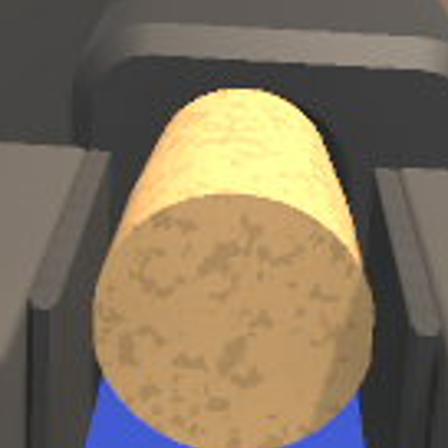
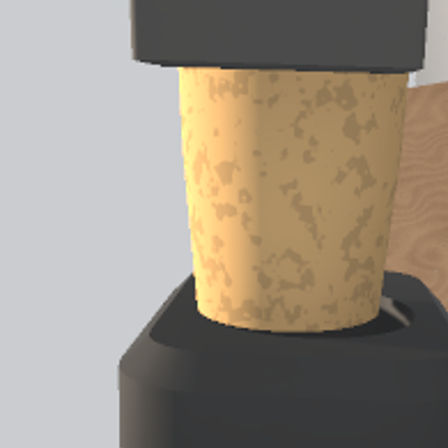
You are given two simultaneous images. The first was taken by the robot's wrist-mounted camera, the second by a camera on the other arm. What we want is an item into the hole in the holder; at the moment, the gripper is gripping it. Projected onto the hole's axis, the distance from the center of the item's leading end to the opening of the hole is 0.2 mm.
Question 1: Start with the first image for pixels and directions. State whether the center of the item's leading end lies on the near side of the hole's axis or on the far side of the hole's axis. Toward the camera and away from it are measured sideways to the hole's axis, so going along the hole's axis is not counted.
near side
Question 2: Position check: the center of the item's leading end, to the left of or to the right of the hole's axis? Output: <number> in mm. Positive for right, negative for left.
-0.6
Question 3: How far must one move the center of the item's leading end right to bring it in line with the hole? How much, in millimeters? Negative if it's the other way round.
+0.6
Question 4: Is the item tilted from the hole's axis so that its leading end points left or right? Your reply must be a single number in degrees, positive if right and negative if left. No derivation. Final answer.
+0.5
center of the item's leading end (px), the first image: (240, 172)
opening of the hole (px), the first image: (247, 190)
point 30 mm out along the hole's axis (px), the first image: (243, 399)
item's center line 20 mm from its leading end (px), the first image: (234, 288)
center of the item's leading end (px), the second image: (288, 306)
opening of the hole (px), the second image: (308, 308)
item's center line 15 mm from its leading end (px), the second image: (293, 119)
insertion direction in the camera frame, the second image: [-0.04, 0.97, 0.25]
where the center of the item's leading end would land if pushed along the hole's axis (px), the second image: (288, 309)
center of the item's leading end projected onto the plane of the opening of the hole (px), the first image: (240, 171)
